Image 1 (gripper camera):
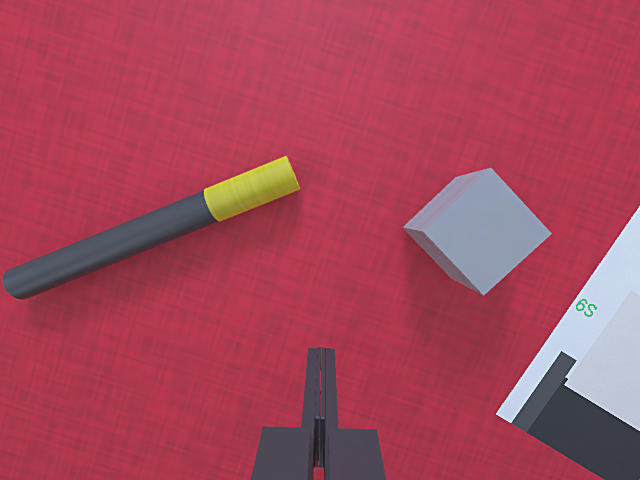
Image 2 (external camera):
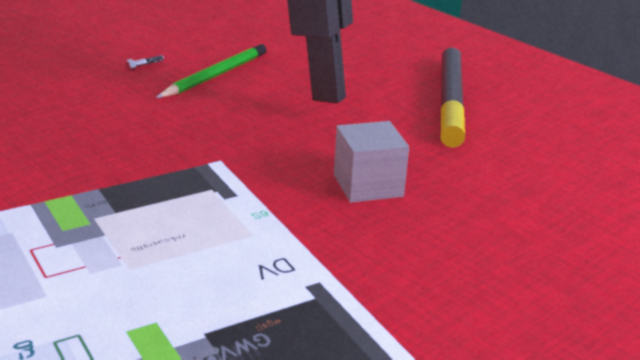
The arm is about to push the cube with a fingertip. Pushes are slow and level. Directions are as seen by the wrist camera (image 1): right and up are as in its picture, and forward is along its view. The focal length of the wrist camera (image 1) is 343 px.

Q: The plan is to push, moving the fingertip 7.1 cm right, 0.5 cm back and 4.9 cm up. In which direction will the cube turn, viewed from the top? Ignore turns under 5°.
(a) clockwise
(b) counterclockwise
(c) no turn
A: b

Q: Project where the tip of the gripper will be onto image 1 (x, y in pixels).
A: [483, 259]

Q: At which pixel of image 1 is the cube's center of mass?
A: [468, 230]
